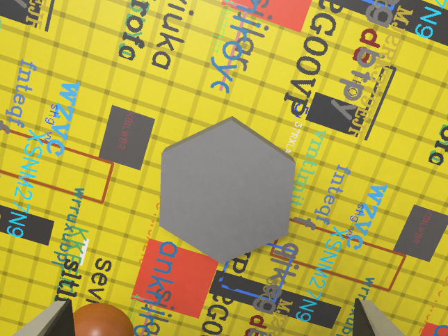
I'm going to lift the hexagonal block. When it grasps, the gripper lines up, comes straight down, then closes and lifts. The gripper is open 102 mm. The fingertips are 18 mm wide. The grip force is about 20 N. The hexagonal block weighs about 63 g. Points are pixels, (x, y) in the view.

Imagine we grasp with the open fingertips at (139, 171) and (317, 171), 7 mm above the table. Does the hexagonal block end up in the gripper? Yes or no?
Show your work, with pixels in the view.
Way in: clear.
The fingers overlap it by 7 mm from their tips.
Width at the pads: 75 mm
Once gripped, the pads press on it head-on.
Weight: about 63 g
Center of mass: (226, 191), 12 mm horizontally from the middle of where it's gripped
The pads can hold that.
Answer: Yes
